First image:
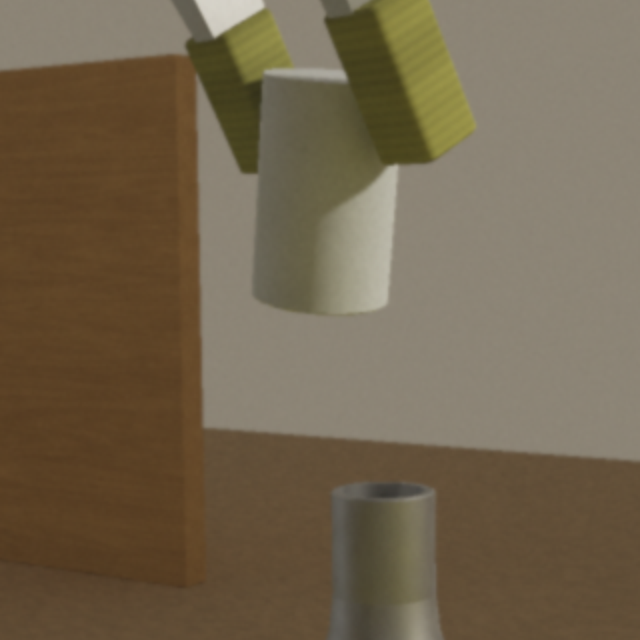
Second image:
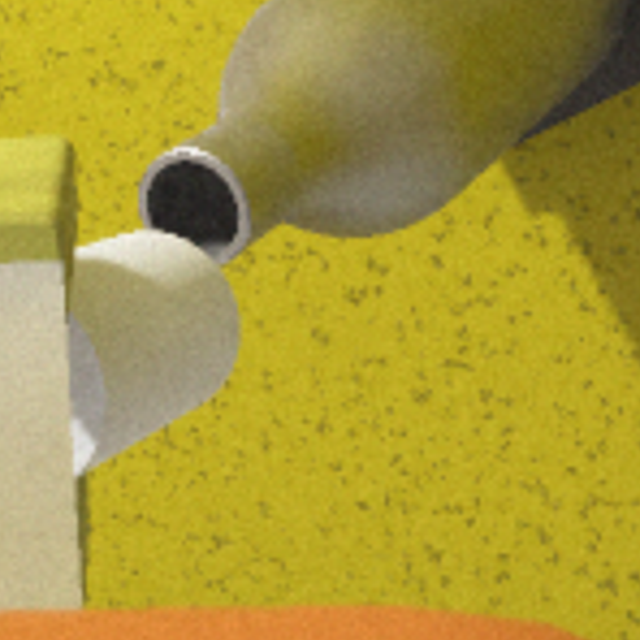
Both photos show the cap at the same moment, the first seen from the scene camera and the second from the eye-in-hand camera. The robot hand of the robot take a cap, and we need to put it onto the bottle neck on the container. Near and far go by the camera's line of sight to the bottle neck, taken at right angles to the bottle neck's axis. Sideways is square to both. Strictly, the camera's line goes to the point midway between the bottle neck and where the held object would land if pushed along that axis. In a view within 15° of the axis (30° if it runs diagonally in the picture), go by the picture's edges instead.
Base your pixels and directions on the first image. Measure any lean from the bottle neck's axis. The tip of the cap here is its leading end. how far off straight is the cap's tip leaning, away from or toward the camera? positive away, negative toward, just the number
+11°
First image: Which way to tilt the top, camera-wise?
Away from the camera.
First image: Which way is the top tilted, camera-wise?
Toward the camera.
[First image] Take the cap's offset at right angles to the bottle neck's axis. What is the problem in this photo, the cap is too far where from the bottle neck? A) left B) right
A
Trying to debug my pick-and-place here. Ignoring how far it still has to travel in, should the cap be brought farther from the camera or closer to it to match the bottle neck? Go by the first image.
Farther
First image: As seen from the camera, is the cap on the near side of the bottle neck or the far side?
near
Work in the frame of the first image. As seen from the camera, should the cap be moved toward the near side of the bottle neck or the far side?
far
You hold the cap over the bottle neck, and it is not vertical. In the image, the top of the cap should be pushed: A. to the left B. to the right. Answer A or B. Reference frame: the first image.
A
